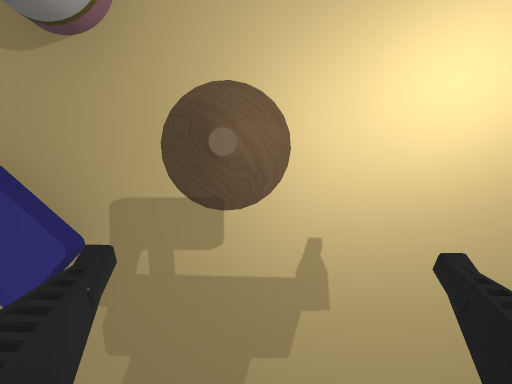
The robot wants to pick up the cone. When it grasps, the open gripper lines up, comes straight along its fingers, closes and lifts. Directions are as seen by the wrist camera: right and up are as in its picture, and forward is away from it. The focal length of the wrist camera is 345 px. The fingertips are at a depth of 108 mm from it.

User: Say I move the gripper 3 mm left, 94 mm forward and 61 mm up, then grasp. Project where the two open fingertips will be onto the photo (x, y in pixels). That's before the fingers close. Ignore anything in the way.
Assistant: [175, 119] and [346, 125]

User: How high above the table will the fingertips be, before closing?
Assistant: 18 mm

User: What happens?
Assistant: It slips out of the fingers as they lift.
